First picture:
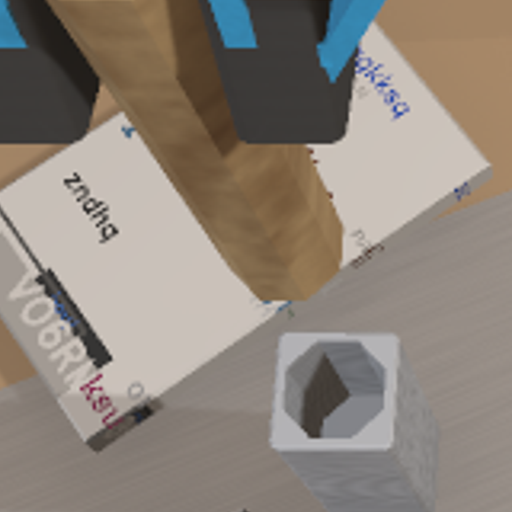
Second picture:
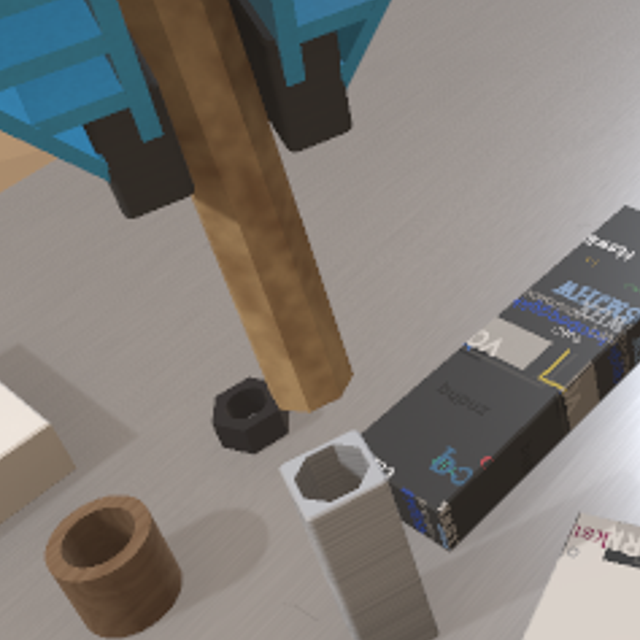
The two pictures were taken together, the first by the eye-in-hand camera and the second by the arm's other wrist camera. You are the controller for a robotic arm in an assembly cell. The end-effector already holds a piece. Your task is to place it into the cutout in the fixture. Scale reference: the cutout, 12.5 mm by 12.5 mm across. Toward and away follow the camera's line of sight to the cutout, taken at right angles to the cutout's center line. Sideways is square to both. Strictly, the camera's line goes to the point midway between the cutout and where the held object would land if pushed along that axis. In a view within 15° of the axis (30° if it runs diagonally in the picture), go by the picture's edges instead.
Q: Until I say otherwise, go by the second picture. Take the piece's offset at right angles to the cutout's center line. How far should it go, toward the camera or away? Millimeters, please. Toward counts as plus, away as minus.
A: -8 mm
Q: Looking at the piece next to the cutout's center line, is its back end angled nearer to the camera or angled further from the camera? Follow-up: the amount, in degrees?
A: 0.0°
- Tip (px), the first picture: (287, 248)
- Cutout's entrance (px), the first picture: (334, 388)
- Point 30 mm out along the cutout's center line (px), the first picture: (286, 313)
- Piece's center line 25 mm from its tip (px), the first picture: (236, 158)
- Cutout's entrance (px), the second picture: (332, 472)
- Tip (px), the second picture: (311, 382)
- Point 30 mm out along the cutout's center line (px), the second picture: (283, 344)
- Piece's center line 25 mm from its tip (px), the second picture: (264, 253)
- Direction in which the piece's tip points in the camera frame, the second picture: [0.15, 0.78, 0.60]
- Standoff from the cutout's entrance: 28 mm
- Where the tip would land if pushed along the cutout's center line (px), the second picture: (355, 500)
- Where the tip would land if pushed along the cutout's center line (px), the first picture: (330, 325)
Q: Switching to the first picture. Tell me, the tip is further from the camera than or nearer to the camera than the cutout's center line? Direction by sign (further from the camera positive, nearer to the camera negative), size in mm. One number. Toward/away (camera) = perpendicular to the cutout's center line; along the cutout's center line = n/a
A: 8
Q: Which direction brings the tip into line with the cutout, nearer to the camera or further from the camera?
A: Nearer
